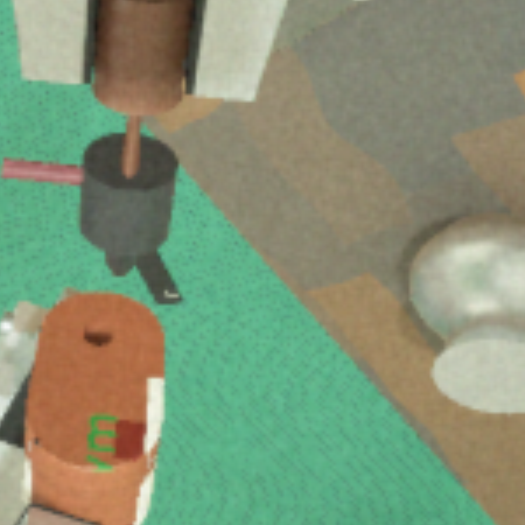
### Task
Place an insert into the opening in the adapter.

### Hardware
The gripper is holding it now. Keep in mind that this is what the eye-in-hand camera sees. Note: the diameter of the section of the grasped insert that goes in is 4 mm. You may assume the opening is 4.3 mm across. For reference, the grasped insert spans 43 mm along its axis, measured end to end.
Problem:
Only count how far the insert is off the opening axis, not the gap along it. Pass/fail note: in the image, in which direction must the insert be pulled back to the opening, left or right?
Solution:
Left
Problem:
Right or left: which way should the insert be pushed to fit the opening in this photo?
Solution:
It should be pushed to the left.
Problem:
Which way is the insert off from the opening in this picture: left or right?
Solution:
right
